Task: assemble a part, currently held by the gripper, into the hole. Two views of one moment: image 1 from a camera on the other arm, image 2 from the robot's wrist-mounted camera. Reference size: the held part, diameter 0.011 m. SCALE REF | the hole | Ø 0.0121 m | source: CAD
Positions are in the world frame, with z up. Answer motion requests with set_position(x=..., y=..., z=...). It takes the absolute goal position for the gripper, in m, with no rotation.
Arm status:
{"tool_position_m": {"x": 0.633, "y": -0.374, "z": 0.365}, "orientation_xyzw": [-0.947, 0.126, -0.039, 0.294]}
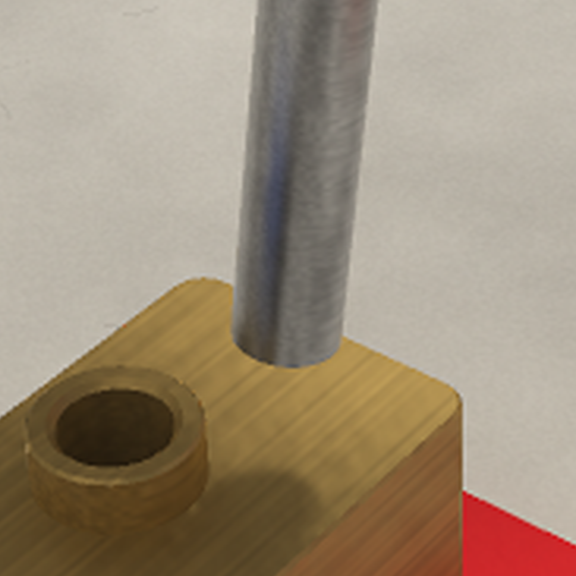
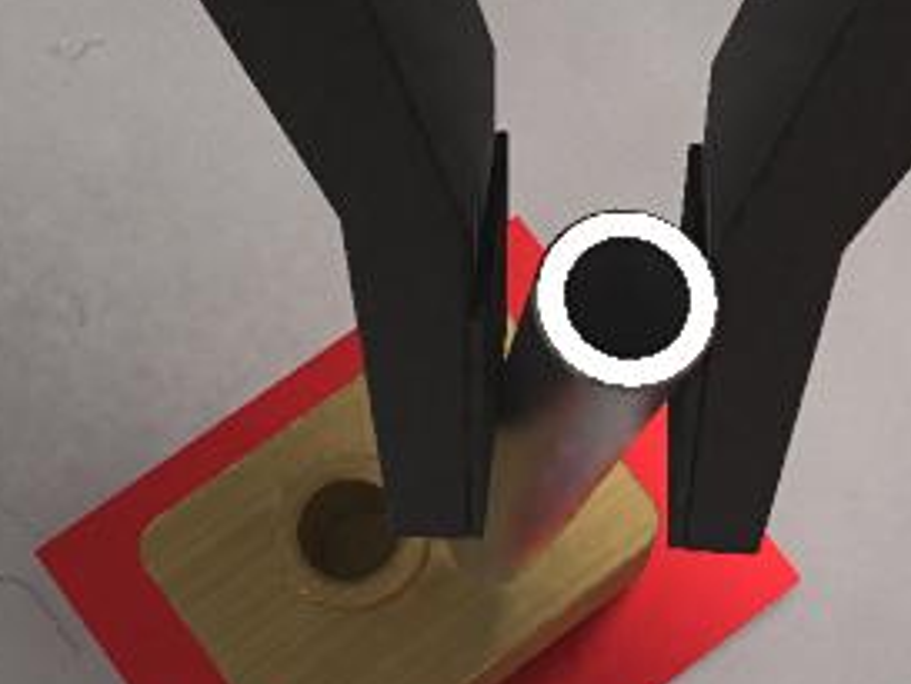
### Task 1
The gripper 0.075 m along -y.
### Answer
set_position(x=0.633, y=-0.449, z=0.365)
